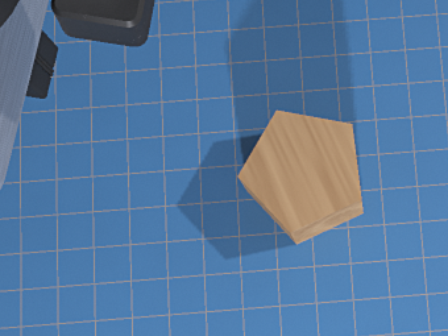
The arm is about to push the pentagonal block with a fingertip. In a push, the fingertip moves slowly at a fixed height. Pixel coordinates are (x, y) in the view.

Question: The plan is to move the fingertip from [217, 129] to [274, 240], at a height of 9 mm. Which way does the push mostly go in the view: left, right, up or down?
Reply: down

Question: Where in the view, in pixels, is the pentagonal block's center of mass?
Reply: [306, 176]

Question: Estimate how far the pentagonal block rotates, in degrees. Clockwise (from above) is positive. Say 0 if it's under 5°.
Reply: -47
